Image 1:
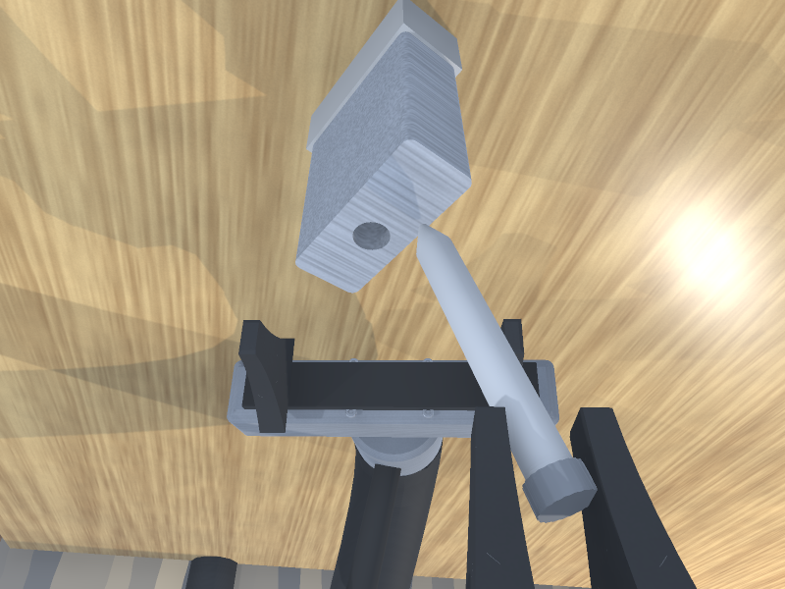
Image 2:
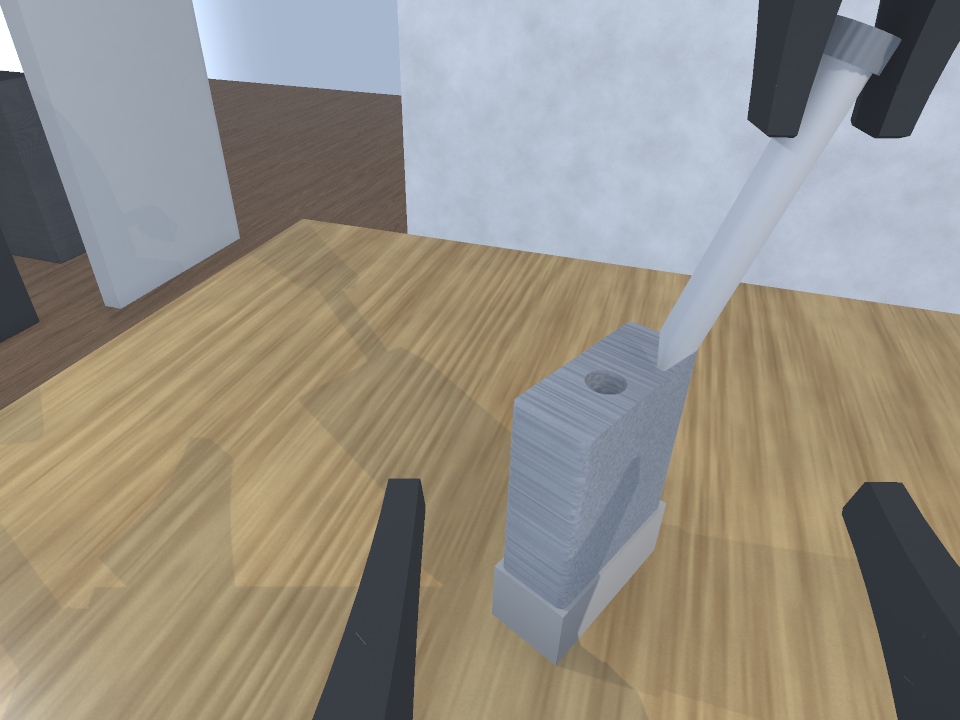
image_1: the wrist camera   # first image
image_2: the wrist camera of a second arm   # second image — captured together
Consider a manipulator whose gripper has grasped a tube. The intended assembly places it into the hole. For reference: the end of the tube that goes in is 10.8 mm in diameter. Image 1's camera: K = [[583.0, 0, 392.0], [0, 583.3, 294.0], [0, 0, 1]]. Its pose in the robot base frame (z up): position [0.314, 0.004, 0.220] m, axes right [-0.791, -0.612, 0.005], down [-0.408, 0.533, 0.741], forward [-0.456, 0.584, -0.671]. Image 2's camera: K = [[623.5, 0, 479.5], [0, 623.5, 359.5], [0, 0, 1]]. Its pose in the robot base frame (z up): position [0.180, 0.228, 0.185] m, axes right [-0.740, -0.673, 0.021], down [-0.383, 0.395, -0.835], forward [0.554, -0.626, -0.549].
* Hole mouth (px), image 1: (371, 236)
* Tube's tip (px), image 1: (422, 227)
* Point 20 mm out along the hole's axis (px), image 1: (370, 284)
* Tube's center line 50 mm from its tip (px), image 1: (492, 360)
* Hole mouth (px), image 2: (605, 382)
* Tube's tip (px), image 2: (661, 368)
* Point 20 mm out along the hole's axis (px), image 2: (616, 317)
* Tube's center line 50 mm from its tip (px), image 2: (763, 199)
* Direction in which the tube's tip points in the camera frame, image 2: [-0.31, 0.78, 0.54]
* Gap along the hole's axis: 2.1 mm
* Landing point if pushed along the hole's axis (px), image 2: (660, 374)
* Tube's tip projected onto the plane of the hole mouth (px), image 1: (422, 222)
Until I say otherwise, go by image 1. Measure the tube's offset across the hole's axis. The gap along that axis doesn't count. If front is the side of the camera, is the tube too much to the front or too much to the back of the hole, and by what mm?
Too much to the front, 5.1 mm.
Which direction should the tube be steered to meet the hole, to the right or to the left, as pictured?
It should be steered to the left.
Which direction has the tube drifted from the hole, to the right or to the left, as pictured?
It has drifted to the right.
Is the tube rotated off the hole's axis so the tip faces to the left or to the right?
Left
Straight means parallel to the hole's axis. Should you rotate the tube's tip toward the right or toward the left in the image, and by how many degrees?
Toward the right, 17°
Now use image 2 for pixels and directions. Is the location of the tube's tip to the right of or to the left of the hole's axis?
Right
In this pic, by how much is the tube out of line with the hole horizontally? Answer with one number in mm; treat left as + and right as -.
-13.7 mm
